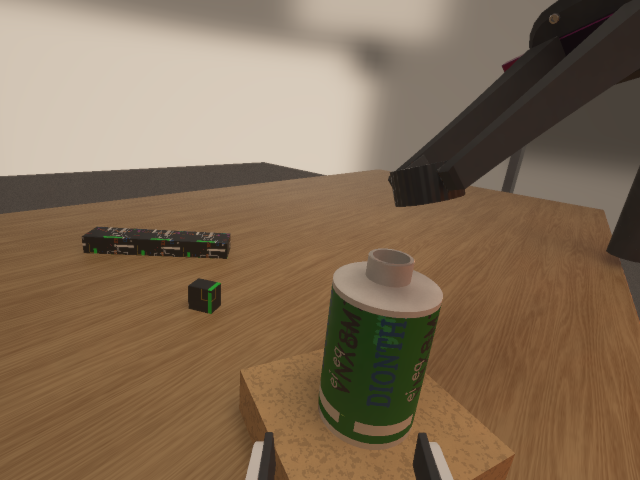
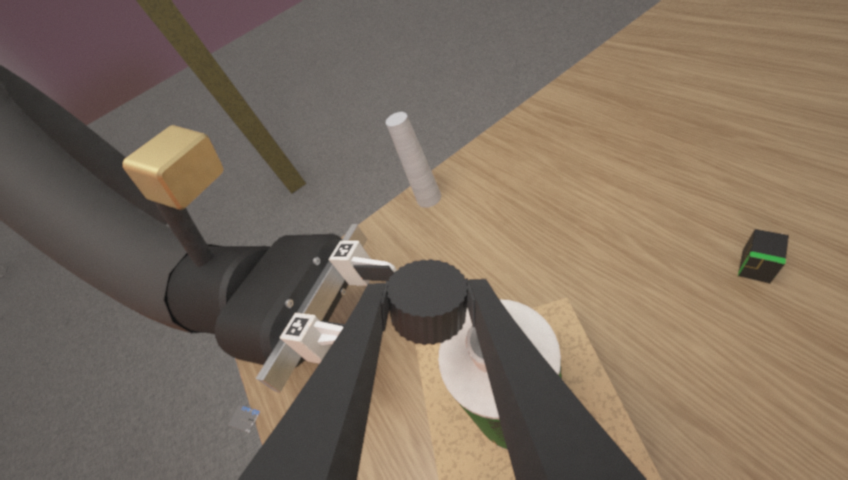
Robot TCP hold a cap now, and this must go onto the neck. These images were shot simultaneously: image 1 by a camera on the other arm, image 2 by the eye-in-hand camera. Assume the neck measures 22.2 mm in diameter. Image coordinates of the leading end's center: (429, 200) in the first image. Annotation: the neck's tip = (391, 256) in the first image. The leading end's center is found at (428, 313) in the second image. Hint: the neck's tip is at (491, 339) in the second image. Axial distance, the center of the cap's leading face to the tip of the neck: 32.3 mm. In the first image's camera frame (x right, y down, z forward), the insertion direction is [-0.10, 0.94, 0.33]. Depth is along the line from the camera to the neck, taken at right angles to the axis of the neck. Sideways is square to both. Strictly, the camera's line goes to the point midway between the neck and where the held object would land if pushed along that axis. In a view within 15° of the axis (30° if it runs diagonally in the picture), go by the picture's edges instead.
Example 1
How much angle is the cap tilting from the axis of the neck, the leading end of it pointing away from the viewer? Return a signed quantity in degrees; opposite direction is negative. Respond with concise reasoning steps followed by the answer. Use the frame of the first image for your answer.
If it were straight, the cap would be seen about 80° from end-on
It's seen about 84° from end-on
Its top leans 84 - 80 = 4° away from the viewer, so its leading end points toward the viewer
=> -4
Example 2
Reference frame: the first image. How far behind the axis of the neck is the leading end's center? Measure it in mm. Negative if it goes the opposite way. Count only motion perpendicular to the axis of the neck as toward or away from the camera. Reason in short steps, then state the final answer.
The first image: leading end at (429, 200), neck at (391, 256)
The second image: leading end at (428, 313), neck at (491, 339)
Let g be the gap along the axis, d the offset away from the first image's camera, and s the offset to the right in the first image
s ≈ 11.4 mm
In the first image it looks 25.4 mm out along the axis: 0.94 g + 0.34 d - 0.01 s = 25.4
In the second image it looks 16.0 mm out along the axis: 0.42 g - 0.68 d - 0.6 s = 16.0
Solving: g = 32.1 mm, d = -13.8 mm
=> -13.8
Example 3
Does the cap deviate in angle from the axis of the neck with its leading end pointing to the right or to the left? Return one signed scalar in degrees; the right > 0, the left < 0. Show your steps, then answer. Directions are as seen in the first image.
Leading end at (429, 200)
10 mm back along its center line: (425, 175)
If it were straight, that would be at (434, 175)
The difference has a component of 8.4 px to the left
At about 2.58 px/mm, that's 8.4 / 2.58 = 3.3 mm
Its top leans asin(3.3 / 10) = 19° that way, so its leading end points to the right
=> 19
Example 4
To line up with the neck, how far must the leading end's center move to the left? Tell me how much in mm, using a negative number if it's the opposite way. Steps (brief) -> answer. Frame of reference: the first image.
Leading end at (429, 200), neck at (391, 256)
Gap along the axis ≈ 32.3 mm
Pushed straight on, it lands at (414, 272)
Its miss has a component of 25.4 px to the right
Scale that way ≈ 2.23 px/mm
Offset = 25.4 / 2.23 = 11.4 mm
=> 11.4
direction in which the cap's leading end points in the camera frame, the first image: [0.20, 0.97, 0.15]
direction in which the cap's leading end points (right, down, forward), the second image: [0.04, 0.79, 0.61]
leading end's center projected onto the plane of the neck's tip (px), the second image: (450, 348)
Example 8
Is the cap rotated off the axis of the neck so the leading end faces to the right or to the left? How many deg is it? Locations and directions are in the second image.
left, 19°
